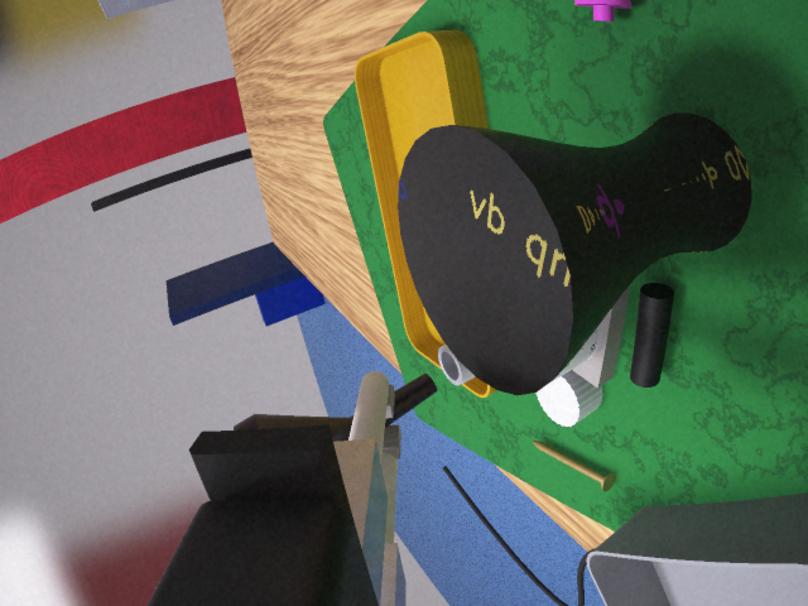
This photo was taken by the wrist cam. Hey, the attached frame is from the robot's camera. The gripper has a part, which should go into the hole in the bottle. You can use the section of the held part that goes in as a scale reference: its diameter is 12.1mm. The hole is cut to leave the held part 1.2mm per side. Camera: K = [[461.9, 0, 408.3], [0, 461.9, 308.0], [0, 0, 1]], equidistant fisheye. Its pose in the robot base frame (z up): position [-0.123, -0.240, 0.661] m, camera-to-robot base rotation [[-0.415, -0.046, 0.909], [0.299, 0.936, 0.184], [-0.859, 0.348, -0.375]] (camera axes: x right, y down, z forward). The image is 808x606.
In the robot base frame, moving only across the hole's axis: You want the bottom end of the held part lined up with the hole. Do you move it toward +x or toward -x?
+x

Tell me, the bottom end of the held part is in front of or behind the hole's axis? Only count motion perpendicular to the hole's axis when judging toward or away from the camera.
in front

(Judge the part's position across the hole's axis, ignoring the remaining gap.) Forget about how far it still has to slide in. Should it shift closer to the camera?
No

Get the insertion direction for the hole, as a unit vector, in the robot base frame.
[0.00, 0.00, -1.00]

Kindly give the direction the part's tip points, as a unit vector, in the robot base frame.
[-0.04, -0.15, -0.99]

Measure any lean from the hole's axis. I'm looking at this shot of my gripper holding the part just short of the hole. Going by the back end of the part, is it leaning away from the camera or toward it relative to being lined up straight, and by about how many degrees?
Away from the camera, 5°

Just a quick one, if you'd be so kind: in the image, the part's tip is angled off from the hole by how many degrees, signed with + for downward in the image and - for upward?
-7°
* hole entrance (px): (449,366)
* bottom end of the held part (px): (430,382)
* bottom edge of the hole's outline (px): (456,380)
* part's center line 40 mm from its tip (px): (353,432)
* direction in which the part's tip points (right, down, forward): [0.82, -0.48, 0.31]
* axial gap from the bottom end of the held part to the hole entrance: 14.5 mm
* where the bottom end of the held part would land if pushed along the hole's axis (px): (458,369)
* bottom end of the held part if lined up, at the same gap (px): (423,378)
